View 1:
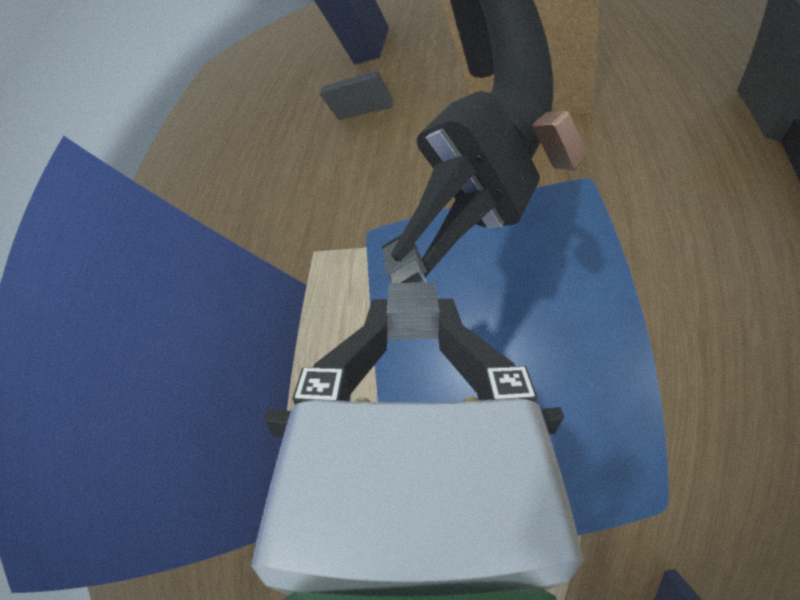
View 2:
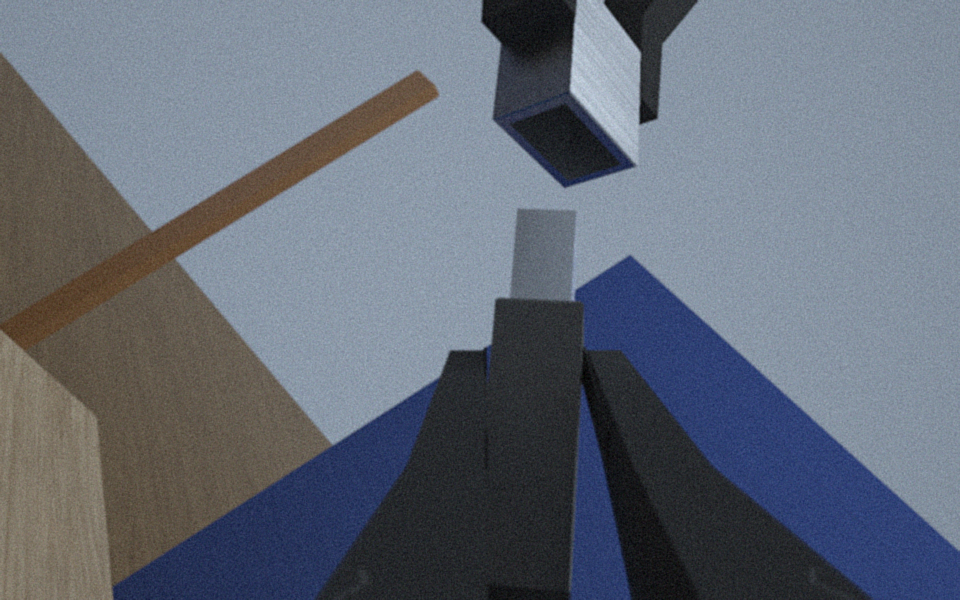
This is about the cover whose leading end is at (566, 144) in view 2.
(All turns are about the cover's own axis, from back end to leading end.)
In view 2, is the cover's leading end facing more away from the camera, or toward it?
Toward

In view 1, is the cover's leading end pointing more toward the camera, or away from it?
Away
